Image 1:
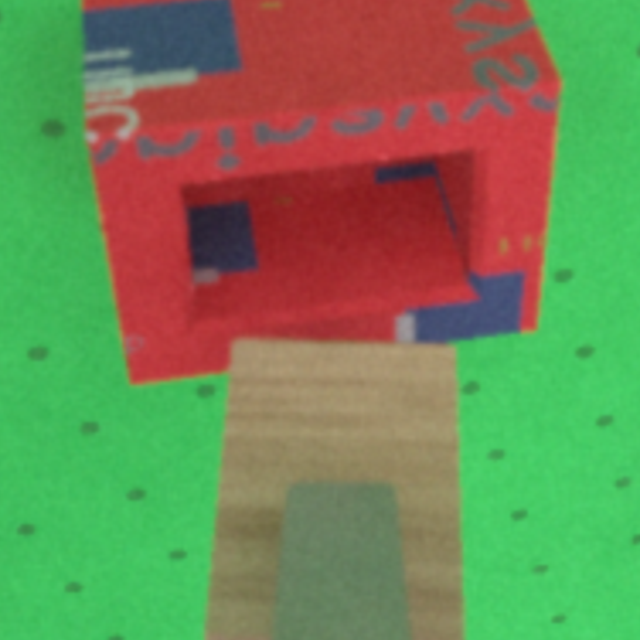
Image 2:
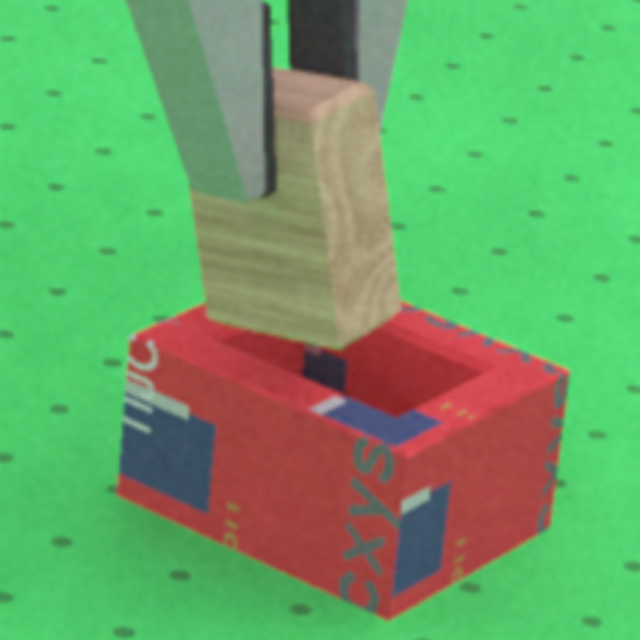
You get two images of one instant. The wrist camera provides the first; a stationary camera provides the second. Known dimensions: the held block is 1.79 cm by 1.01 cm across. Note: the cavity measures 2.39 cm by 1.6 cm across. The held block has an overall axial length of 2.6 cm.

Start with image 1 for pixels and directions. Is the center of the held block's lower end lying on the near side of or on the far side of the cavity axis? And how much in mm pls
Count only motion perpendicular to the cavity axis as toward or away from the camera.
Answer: far side, 8.4 mm
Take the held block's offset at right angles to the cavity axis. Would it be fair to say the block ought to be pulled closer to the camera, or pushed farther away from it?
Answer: pulled
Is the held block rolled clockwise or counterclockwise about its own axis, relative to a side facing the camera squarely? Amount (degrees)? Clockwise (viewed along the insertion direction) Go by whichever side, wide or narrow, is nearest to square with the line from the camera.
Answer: counterclockwise, 1°
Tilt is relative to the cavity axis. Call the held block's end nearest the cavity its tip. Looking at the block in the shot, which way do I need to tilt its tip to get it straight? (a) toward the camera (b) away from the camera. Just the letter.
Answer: b
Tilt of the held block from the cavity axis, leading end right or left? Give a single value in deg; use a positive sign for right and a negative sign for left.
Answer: +11
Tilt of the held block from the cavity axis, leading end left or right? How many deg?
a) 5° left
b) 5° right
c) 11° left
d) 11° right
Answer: d
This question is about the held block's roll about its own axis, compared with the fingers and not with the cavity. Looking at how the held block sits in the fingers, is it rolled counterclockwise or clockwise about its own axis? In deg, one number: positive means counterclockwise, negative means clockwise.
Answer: -1
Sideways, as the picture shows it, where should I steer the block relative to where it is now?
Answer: Further right
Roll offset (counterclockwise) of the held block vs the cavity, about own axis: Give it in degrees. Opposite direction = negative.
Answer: -1
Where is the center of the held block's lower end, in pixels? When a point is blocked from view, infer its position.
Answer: (344, 369)
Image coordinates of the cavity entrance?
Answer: (333, 245)
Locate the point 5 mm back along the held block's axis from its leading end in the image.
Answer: (342, 421)
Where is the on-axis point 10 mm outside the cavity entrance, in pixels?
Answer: (353, 335)
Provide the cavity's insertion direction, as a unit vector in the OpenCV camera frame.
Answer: [-0.16, -0.63, 0.76]
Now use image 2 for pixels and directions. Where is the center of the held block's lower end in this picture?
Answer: (305, 321)
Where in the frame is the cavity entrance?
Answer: (351, 351)
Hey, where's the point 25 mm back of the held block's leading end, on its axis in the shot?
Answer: (275, 97)
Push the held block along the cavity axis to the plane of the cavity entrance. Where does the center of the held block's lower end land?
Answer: (299, 374)
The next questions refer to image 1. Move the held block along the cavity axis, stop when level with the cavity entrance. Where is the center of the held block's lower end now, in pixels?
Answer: (332, 315)
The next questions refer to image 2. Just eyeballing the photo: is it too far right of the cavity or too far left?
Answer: It's too far left.
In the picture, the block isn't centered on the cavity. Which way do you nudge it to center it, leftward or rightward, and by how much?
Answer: Rightward, 5.2 mm
